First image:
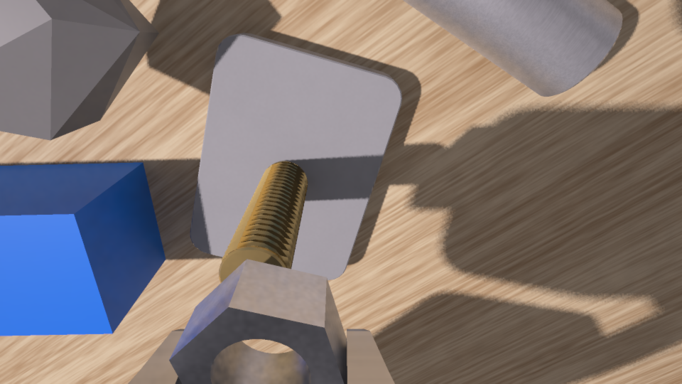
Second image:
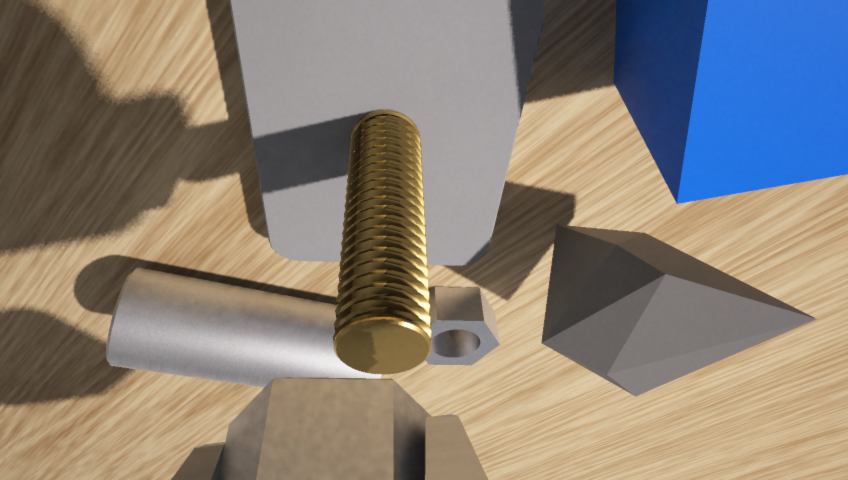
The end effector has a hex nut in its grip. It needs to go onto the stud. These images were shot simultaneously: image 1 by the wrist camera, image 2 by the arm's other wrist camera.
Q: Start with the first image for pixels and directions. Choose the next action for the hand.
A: Shift the hex nut 4.7 mm to the left. Then slide it straight on.
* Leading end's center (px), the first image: (273, 321)
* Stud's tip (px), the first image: (253, 278)
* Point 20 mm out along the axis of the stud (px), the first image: (219, 378)
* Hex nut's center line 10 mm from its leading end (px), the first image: (261, 376)
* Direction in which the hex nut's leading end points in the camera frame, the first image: [-0.01, -0.39, 0.92]
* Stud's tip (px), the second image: (382, 350)
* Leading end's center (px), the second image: (337, 422)
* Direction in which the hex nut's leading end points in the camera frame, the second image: [-0.03, -0.73, 0.68]
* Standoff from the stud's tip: 8.9 mm
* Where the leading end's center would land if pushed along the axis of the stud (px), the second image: (342, 350)
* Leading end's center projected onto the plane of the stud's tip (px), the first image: (281, 283)
